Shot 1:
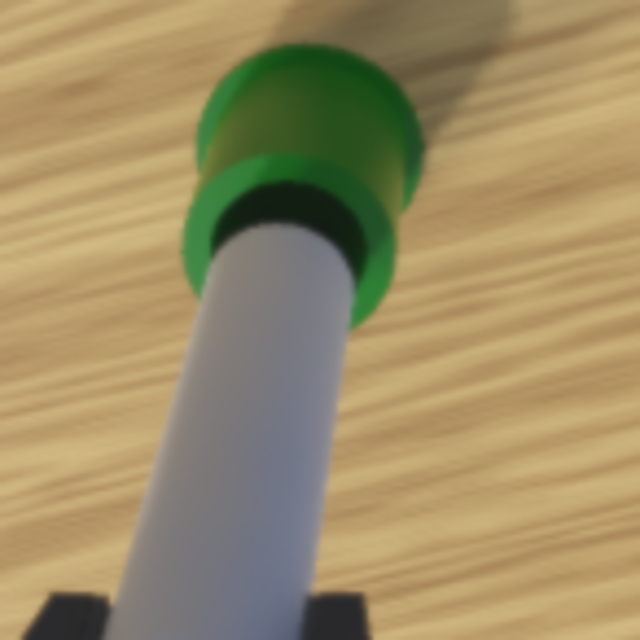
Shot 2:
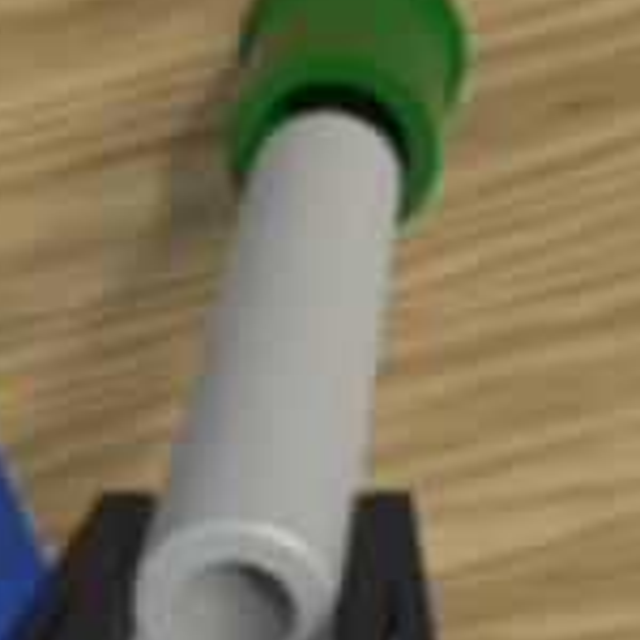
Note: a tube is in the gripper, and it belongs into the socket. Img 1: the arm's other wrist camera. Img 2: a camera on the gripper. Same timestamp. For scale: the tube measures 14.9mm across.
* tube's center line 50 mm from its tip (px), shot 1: (210, 619)
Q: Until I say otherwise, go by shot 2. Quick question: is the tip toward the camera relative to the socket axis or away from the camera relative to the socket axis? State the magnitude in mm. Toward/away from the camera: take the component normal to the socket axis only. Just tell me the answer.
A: toward, 1 mm
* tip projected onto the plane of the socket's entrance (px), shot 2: (333, 146)
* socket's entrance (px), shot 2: (331, 152)
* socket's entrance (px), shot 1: (288, 252)
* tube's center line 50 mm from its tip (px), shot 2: (258, 503)
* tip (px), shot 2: (326, 179)
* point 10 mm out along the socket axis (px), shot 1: (278, 300)
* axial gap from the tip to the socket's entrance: 7 mm
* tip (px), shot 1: (279, 290)
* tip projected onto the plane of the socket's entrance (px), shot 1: (286, 257)
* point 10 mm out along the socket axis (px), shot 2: (321, 200)
